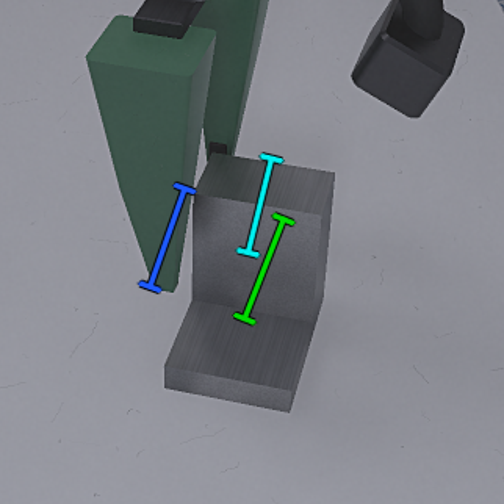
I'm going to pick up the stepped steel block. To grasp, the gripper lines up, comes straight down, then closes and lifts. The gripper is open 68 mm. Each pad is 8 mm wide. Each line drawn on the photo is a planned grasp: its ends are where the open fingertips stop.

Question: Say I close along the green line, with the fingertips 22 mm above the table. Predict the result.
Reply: It's held firmly, and lifts cleanly.
